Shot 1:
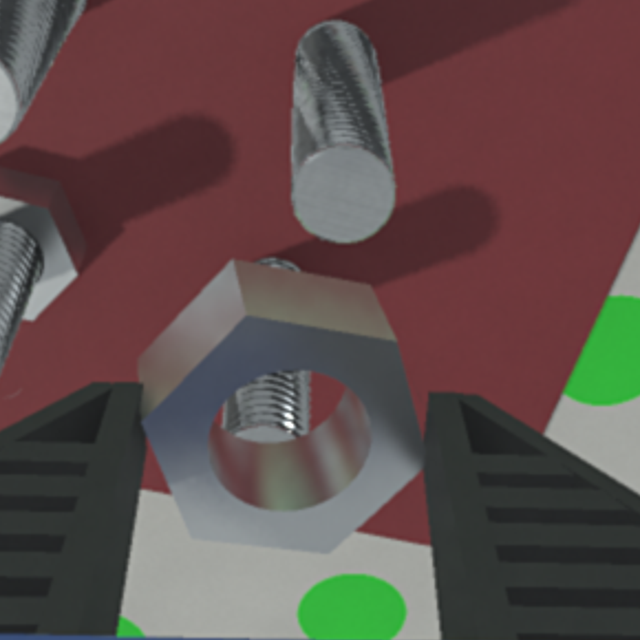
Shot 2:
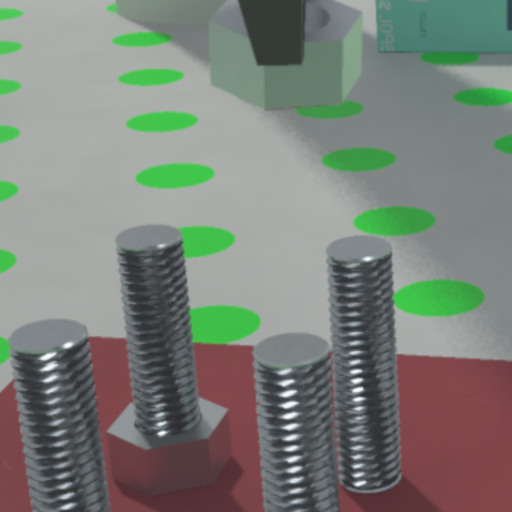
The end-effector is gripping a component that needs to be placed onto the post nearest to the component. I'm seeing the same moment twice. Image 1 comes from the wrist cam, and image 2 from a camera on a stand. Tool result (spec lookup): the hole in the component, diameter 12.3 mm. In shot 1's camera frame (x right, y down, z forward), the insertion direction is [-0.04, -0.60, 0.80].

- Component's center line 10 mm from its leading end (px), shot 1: (290, 442)
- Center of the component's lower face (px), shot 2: (287, 80)

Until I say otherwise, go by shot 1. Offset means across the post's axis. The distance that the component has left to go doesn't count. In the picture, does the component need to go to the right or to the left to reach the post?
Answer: It needs to go to the right.

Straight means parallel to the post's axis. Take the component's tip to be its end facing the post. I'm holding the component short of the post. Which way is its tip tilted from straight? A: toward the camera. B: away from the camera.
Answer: B

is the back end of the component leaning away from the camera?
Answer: no
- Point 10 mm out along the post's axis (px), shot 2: (286, 288)
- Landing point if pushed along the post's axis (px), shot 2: (303, 328)

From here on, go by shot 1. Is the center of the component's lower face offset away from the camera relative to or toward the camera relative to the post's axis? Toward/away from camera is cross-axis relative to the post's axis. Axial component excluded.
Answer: Toward
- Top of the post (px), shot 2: (291, 347)
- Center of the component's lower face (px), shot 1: (273, 378)
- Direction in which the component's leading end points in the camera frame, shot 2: [-0.12, 0.86, 0.50]

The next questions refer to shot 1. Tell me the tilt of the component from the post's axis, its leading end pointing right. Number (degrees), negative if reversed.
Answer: -8.6

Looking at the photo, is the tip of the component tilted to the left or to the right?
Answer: To the left.
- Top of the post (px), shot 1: (343, 196)
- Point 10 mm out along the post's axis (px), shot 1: (346, 235)
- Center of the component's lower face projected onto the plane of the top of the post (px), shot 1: (282, 181)
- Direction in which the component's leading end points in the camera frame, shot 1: [-0.19, -0.54, 0.82]
